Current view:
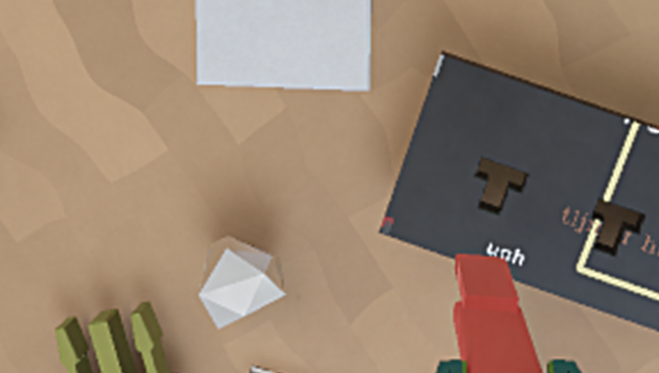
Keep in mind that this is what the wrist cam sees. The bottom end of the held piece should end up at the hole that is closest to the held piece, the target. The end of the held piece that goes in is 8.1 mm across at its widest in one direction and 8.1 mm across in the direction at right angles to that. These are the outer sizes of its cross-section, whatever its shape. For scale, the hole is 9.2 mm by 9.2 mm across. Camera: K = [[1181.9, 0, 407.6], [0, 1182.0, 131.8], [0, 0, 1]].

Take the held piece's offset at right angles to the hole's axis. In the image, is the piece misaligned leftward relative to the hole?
Yes
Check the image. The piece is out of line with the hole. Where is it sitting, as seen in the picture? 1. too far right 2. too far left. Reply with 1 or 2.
2
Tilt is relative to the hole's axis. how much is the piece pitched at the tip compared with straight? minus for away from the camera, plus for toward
+2°
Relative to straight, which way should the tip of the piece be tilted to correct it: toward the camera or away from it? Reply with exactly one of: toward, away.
away
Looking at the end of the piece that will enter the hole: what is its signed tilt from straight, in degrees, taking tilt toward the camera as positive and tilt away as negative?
2°
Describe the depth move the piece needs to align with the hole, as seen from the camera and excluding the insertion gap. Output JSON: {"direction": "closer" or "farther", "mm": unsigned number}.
{"direction": "closer", "mm": 8}
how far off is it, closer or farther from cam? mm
farther, 8 mm
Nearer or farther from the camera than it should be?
farther
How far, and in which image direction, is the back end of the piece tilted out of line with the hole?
7° to the right
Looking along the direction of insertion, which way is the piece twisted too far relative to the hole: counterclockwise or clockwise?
counterclockwise
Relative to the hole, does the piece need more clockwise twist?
Yes.
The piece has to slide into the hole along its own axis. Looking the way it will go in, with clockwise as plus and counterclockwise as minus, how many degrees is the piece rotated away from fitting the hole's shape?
-13°
